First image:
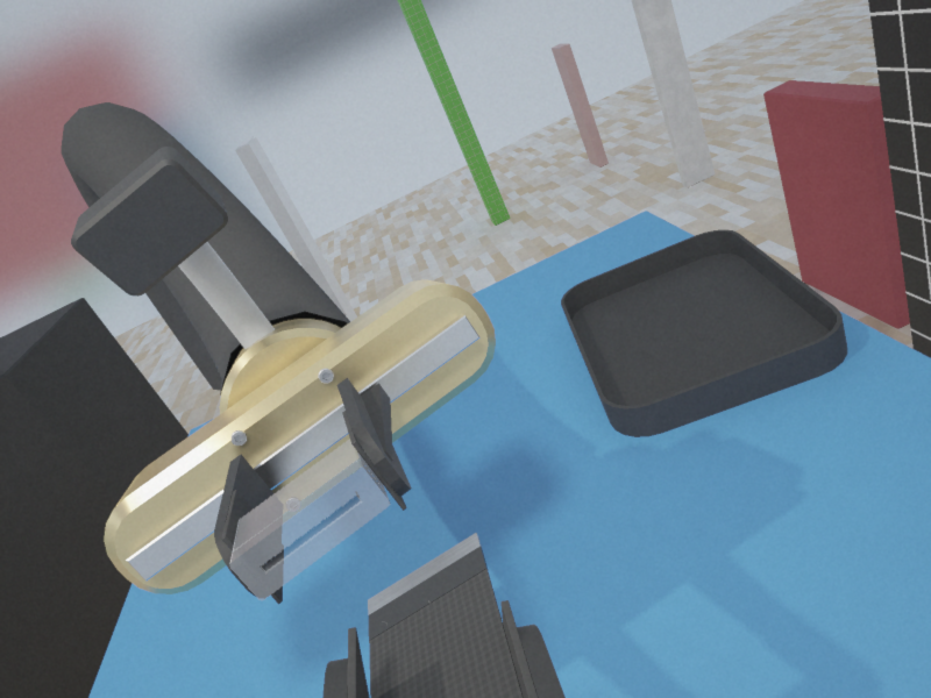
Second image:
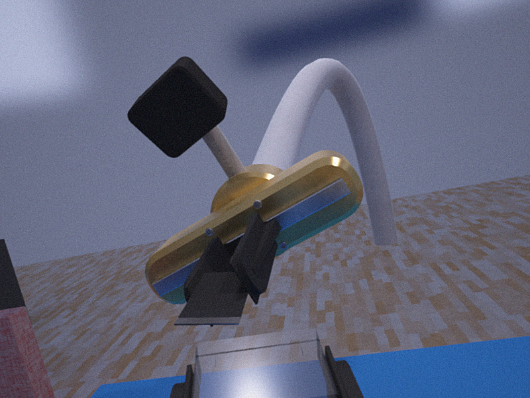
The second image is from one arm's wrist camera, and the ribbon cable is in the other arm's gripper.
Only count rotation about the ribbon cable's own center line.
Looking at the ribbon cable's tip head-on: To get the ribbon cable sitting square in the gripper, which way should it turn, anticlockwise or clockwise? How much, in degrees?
27° anticlockwise
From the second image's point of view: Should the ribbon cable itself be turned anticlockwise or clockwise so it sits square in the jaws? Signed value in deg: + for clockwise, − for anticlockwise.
-27
